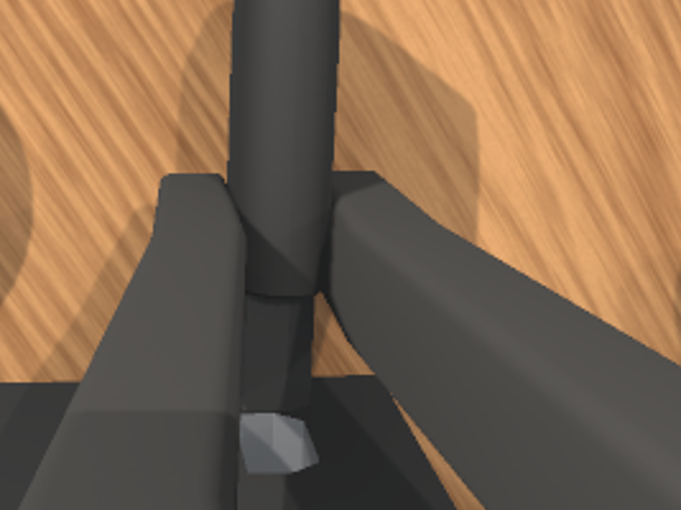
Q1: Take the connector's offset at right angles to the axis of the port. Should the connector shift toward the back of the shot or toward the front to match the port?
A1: Toward the front
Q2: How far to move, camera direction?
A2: 5 mm toward the camera.
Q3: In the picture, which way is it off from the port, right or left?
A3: left
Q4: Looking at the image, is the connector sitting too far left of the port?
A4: Yes
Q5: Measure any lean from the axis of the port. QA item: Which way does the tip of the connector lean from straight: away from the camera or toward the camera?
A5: The tip leans 4° toward the camera.
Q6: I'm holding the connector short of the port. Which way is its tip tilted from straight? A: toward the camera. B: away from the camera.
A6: A
